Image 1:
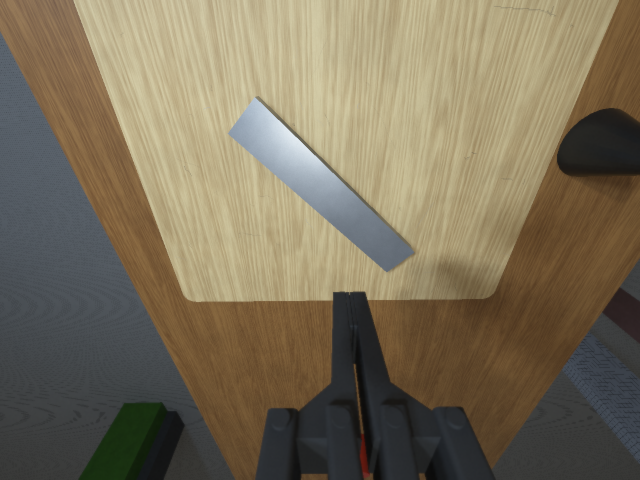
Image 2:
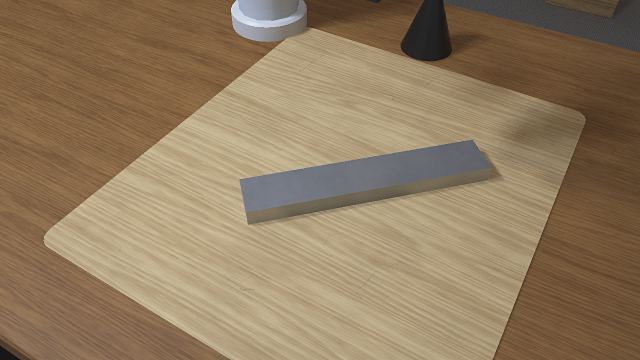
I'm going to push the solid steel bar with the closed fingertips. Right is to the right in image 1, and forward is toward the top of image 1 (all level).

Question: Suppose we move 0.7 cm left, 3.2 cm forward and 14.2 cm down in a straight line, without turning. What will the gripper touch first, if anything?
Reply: Nothing
